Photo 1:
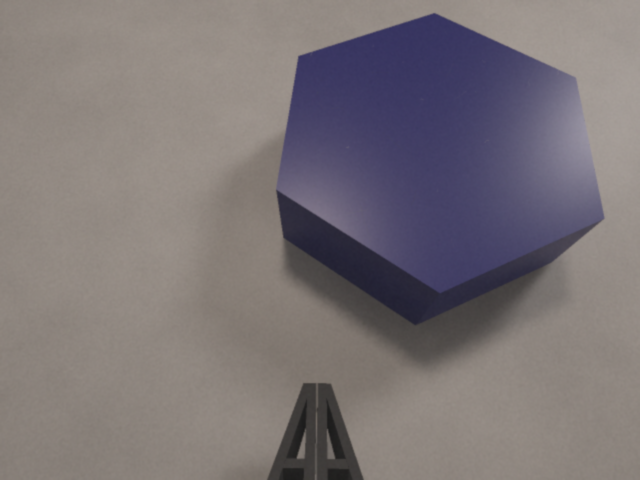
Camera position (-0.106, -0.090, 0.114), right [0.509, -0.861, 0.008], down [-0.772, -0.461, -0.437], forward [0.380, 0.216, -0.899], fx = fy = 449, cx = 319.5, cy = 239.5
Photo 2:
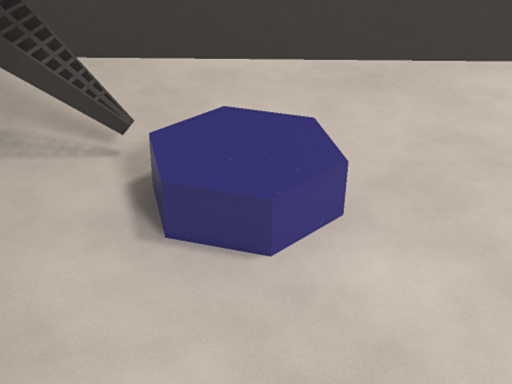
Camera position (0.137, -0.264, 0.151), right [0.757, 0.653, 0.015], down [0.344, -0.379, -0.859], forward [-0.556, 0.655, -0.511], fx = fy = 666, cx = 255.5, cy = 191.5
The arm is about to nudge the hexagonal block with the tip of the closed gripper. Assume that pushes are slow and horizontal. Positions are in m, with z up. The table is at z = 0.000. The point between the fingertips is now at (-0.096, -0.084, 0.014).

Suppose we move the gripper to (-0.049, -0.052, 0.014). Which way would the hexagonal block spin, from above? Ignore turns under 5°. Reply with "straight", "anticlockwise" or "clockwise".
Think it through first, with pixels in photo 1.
The push goes from (316, 395) to (301, 174).
In photo 1, it goes mostly up.
The center of mass is at (425, 159).
The push's line passes left of the center of mass.
Pushing up, left of the center of mass, turns it clockwise.
Answer: clockwise
